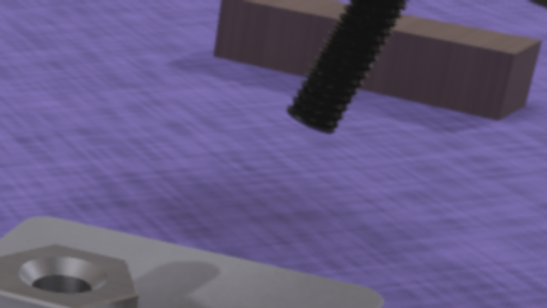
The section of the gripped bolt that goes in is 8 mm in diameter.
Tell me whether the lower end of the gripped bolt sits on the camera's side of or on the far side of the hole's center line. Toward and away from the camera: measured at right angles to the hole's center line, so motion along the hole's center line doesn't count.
far side

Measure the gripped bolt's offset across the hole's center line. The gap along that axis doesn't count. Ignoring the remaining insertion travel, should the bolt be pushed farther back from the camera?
No.

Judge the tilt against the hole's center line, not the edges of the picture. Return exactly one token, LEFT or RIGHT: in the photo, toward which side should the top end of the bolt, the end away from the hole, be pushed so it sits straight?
LEFT

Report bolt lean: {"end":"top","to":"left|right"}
{"end":"top","to":"right"}

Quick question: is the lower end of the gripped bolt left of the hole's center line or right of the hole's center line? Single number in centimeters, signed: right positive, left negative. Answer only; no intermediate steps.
3.07

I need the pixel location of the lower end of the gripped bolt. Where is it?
(309, 122)

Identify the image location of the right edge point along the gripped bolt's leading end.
(334, 133)

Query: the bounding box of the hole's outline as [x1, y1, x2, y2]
[32, 262, 93, 287]

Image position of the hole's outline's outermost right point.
(93, 277)

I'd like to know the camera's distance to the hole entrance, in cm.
20.5 cm

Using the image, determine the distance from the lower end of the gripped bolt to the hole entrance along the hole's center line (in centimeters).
1.45

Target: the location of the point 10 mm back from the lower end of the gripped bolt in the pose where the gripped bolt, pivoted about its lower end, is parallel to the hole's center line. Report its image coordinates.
(321, 53)

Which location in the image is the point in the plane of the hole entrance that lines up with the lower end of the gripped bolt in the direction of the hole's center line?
(292, 216)

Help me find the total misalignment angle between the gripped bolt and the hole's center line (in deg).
20
